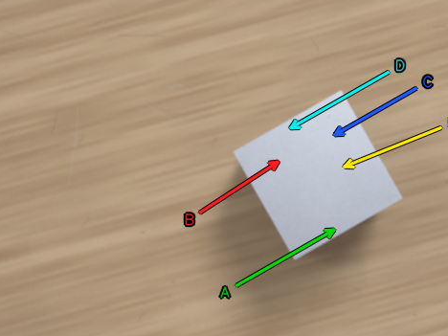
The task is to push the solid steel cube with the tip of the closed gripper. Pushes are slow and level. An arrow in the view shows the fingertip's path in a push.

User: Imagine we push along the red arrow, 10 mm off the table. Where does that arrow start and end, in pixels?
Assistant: From (200, 212) to (277, 162)

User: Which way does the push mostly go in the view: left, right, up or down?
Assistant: right

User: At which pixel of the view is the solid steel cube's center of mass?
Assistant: (314, 177)

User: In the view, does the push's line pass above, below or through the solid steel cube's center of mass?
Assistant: Above it

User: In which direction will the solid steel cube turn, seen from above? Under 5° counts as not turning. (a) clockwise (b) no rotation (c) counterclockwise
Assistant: a
